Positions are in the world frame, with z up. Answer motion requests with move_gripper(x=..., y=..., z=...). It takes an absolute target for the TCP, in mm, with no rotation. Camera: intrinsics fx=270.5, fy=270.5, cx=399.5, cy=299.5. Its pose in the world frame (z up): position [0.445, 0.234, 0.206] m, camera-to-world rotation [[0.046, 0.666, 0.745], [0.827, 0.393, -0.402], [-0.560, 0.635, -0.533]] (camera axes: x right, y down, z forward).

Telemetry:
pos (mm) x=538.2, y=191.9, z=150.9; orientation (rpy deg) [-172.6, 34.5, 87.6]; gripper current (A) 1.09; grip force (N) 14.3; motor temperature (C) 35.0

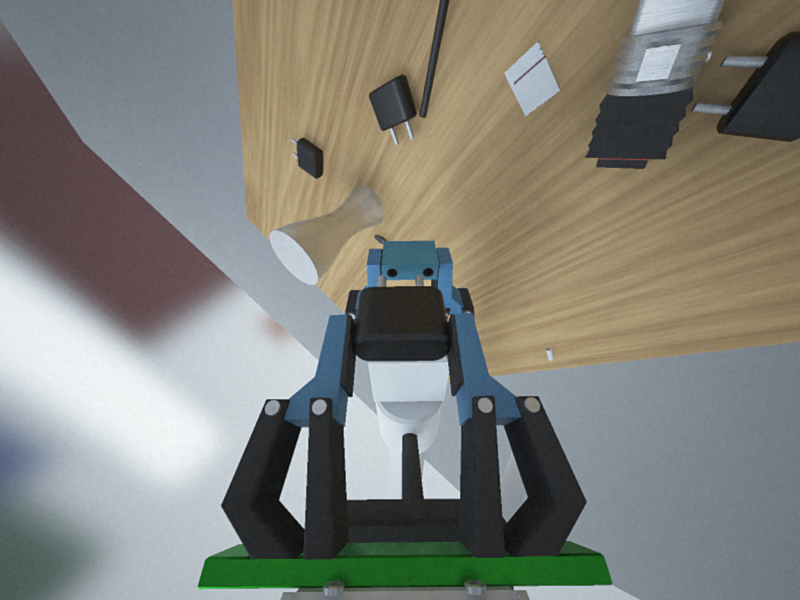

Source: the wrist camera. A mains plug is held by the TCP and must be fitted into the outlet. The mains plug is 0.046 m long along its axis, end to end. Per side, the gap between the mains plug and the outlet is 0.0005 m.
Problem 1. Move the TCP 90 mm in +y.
move_gripper(x=538.2, y=281.9, z=150.9)

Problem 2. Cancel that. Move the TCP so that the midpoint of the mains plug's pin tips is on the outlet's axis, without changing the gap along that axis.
move_gripper(x=538.0, y=196.0, z=148.0)

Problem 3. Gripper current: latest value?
1.09 A
